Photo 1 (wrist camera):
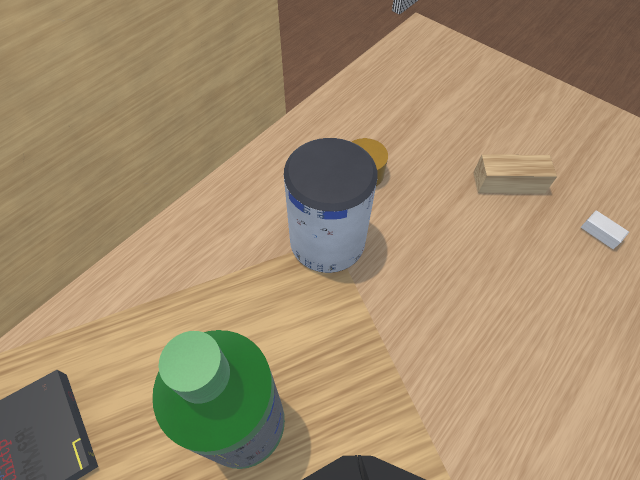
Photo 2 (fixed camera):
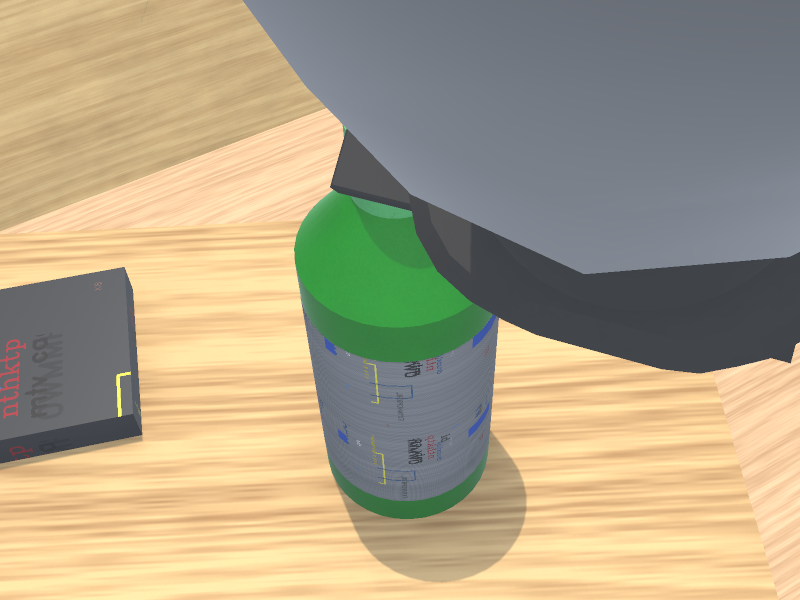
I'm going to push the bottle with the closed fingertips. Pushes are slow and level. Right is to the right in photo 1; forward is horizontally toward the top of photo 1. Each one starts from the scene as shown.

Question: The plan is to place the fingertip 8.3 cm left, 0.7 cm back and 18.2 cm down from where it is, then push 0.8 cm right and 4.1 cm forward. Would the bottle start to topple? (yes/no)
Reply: no

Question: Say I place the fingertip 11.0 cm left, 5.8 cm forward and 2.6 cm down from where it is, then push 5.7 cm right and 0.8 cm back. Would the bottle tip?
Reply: Yes

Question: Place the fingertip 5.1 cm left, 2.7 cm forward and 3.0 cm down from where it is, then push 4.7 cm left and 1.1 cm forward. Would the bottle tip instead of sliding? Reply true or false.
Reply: true
